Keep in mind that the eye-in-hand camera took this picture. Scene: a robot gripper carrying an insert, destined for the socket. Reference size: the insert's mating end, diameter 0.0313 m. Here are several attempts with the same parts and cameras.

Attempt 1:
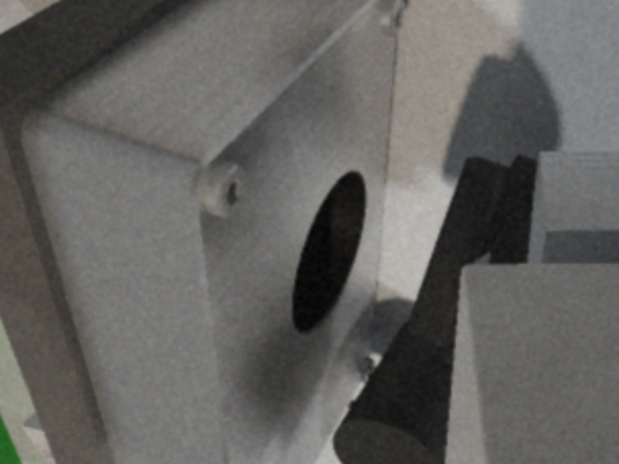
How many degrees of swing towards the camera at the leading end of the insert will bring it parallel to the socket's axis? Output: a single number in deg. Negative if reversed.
-12

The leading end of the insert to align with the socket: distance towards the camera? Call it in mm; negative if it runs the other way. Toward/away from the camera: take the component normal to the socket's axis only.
-13.1
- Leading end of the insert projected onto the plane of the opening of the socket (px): [322, 206]
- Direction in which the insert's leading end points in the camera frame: [-0.94, -0.33, 0.03]

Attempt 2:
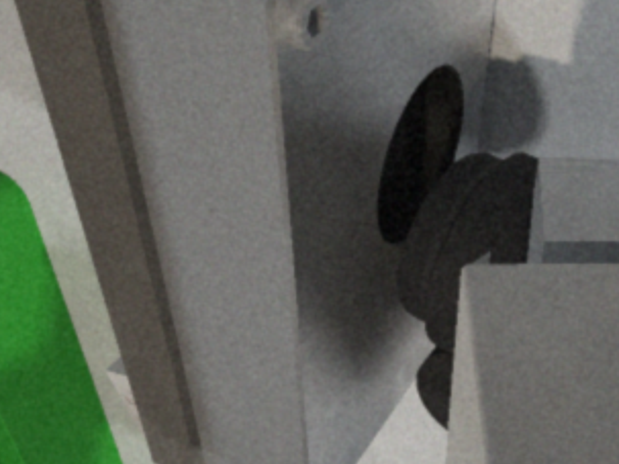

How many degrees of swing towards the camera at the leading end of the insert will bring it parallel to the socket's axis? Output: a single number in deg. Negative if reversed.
3

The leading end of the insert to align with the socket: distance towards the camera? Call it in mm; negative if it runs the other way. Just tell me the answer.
4.0
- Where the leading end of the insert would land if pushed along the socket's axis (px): [410, 220]
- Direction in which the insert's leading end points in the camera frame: [-0.82, -0.42, 0.40]

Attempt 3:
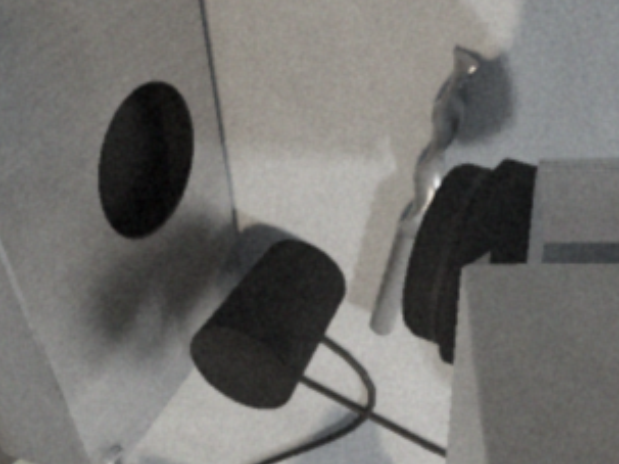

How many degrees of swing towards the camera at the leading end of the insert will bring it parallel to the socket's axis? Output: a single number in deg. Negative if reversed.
2

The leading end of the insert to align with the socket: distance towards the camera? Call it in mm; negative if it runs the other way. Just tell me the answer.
-6.8
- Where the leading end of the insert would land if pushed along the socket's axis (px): [127, 173]
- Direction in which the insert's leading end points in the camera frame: [-0.91, -0.30, 0.30]

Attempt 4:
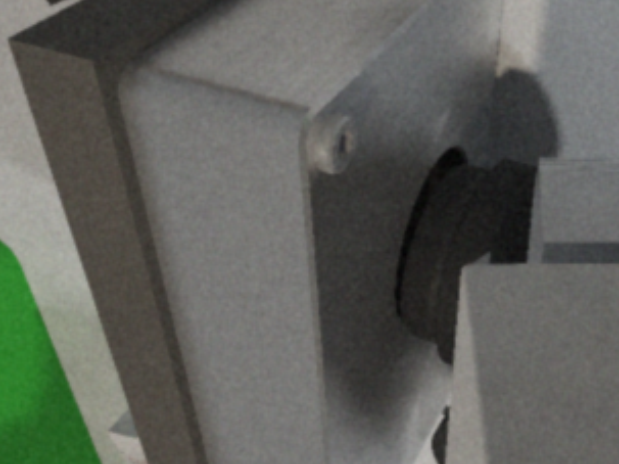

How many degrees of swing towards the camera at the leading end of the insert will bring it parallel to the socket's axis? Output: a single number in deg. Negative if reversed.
0

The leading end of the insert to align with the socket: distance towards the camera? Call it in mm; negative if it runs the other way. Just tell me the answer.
-0.7
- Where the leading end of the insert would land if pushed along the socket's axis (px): [429, 246]
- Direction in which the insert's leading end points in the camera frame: [-0.90, -0.29, 0.33]

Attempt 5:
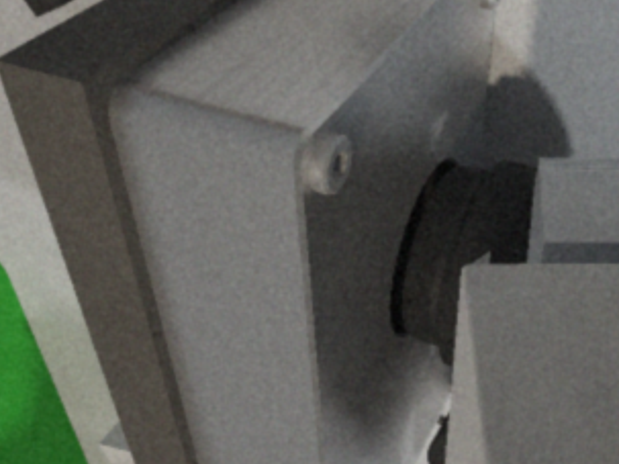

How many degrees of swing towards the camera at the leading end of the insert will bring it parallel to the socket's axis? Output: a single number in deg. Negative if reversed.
0

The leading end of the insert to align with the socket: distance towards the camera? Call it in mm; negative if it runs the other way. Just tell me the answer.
0.0
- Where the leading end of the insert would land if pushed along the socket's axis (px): [428, 248]
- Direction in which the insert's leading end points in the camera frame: [-0.91, -0.27, 0.31]

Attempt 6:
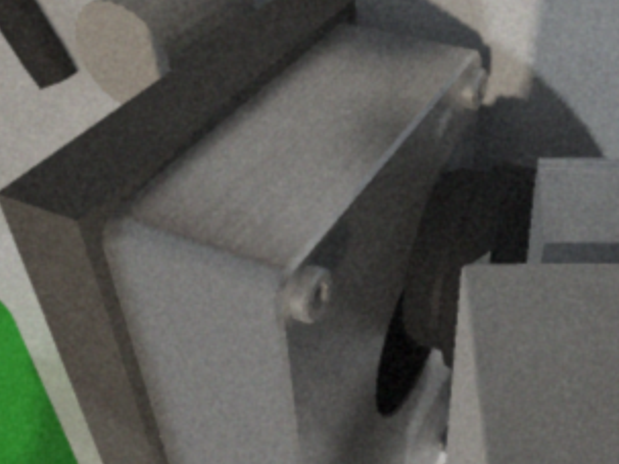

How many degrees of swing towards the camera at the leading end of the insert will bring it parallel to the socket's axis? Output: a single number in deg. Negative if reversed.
-1

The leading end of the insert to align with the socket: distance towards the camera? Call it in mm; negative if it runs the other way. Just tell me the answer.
-5.9
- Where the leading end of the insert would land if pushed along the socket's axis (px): [430, 253]
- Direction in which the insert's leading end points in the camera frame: [-0.92, -0.25, 0.31]

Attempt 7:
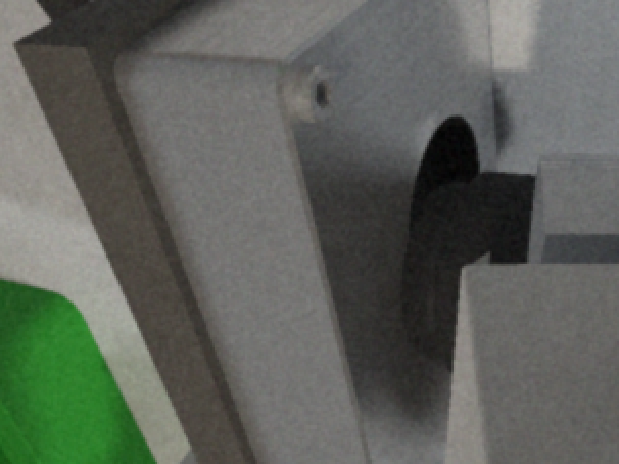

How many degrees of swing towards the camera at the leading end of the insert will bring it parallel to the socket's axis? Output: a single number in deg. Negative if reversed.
1

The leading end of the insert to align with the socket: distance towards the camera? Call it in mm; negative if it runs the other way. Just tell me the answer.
-1.7
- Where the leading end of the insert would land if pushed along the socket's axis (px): [434, 269]
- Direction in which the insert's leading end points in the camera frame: [-0.89, -0.12, 0.43]

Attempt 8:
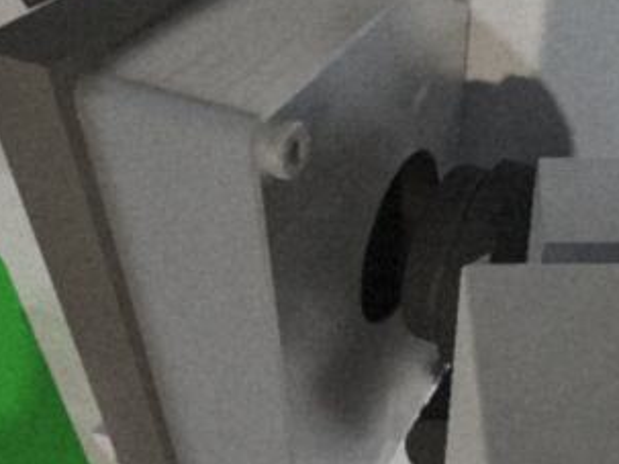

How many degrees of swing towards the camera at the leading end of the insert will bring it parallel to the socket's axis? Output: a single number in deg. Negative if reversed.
0

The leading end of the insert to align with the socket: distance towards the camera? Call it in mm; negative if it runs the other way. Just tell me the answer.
0.0
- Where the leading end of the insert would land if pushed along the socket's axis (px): [402, 238]
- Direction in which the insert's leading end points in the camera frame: [-0.90, -0.29, 0.33]
